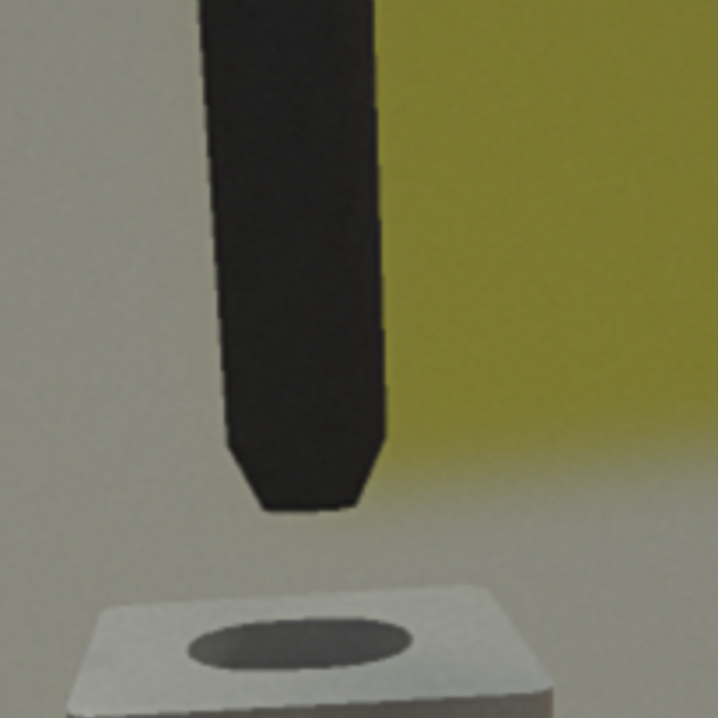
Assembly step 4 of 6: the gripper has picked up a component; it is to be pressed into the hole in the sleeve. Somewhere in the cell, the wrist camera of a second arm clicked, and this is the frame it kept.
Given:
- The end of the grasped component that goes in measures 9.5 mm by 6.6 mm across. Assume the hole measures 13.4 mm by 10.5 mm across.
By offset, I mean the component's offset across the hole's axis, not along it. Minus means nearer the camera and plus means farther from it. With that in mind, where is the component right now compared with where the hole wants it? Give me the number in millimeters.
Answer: +3 mm
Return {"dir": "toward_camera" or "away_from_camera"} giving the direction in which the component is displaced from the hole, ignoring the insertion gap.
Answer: {"dir": "away_from_camera"}
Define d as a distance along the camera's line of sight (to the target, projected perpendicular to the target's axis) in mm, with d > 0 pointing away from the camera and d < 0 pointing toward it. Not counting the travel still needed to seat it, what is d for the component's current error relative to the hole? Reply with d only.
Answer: 3
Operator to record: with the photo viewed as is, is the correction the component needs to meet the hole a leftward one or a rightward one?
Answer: Leftward
